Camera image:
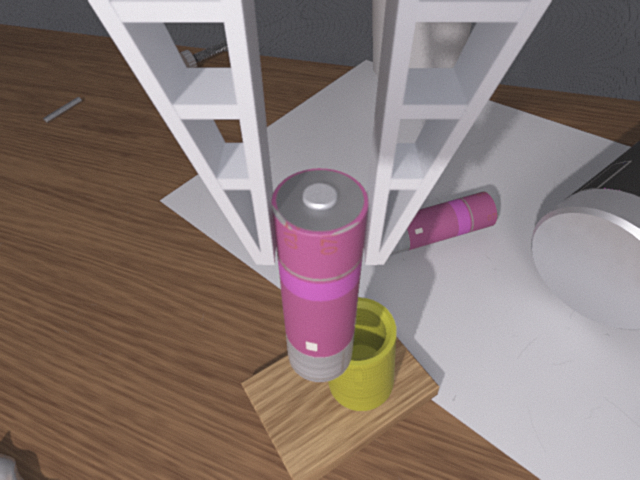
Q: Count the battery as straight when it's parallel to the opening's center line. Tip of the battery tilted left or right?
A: Left
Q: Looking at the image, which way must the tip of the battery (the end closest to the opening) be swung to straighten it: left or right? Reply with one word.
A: right
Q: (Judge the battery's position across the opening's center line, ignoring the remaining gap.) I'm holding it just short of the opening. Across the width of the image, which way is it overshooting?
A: To the left.
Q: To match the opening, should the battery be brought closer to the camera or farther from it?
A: Farther
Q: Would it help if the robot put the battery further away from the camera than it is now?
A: Yes
